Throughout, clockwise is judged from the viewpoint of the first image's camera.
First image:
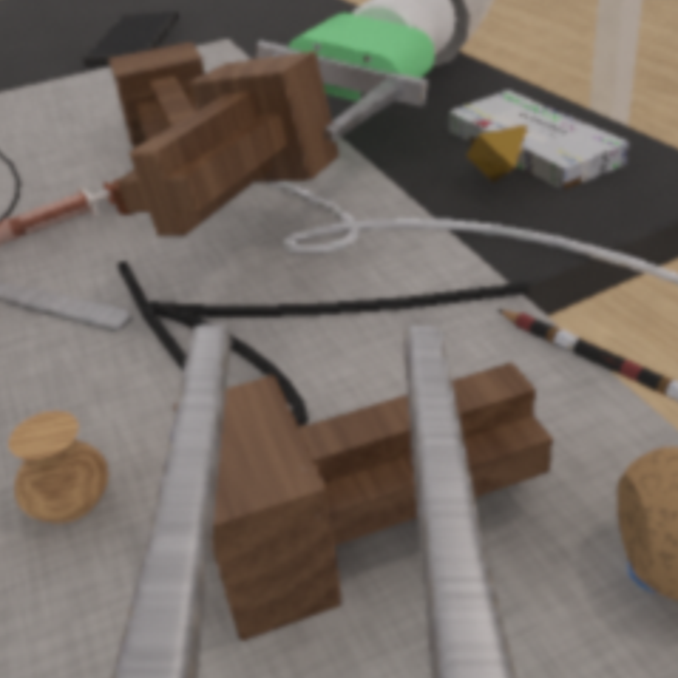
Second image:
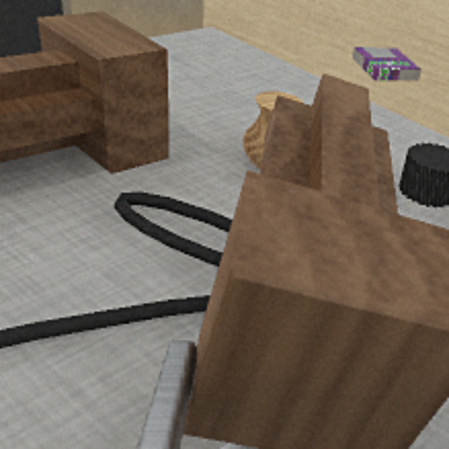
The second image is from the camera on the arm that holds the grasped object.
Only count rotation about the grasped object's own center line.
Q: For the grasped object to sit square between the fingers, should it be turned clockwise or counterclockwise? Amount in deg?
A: Clockwise, 18.5°
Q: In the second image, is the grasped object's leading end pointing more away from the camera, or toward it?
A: Away
